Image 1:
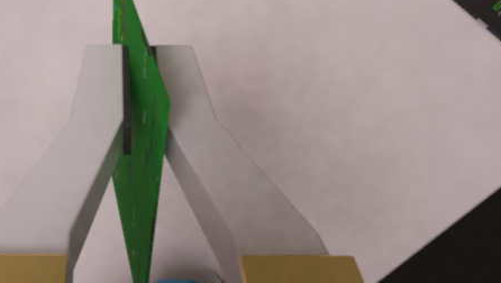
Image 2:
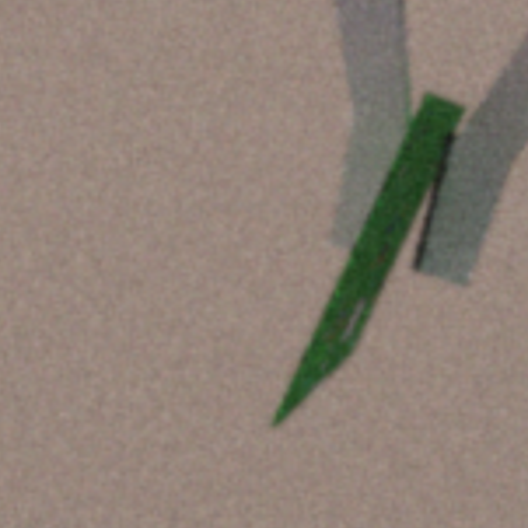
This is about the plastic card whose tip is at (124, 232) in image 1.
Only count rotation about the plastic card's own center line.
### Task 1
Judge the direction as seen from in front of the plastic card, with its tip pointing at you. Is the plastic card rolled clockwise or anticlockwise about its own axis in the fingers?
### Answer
Clockwise

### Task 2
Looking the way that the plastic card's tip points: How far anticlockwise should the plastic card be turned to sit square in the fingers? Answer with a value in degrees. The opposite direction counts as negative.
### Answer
-10

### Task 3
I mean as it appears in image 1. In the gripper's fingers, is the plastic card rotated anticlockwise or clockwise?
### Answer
Anticlockwise

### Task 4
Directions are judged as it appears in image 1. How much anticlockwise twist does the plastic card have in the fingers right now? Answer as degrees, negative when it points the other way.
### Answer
+10
